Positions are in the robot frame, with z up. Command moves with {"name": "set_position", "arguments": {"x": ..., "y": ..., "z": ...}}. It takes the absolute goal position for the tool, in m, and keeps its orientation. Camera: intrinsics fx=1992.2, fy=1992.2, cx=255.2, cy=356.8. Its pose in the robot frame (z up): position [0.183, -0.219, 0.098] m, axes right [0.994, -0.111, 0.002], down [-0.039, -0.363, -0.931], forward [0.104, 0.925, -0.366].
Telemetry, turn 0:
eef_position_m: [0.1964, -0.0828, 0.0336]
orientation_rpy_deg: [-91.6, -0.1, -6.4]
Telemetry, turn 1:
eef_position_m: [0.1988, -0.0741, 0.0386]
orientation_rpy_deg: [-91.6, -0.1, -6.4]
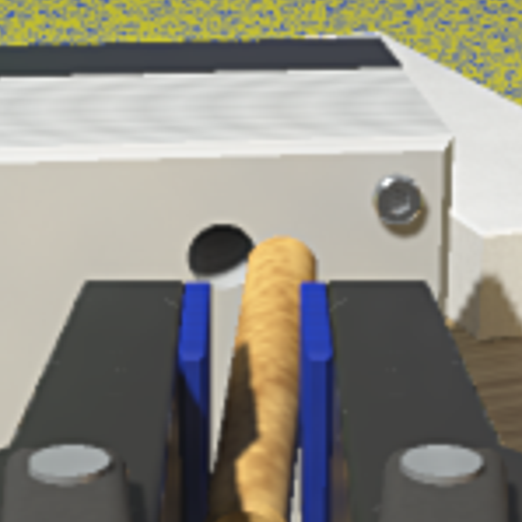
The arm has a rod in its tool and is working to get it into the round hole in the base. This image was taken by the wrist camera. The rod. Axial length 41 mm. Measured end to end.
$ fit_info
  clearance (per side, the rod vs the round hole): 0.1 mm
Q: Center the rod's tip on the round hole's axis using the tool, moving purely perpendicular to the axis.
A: {"name": "set_position", "arguments": {"x": 0.1941, "y": -0.0741, "z": 0.0367}}

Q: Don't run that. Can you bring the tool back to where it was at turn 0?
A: {"name": "set_position", "arguments": {"x": 0.1964, "y": -0.0828, "z": 0.0336}}
